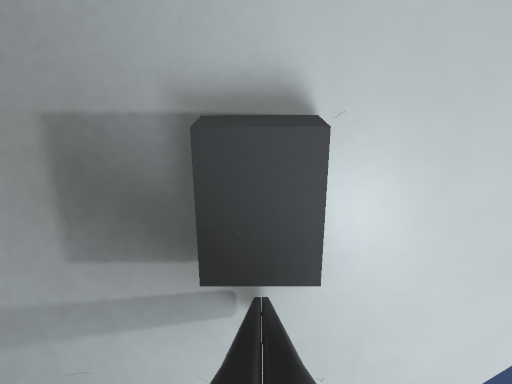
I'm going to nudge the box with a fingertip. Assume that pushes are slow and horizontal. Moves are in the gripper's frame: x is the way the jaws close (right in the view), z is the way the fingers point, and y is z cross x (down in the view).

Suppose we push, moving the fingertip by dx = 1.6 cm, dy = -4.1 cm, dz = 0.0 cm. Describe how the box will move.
It slides, and turns counterclockwise by about 15° (seen from above).
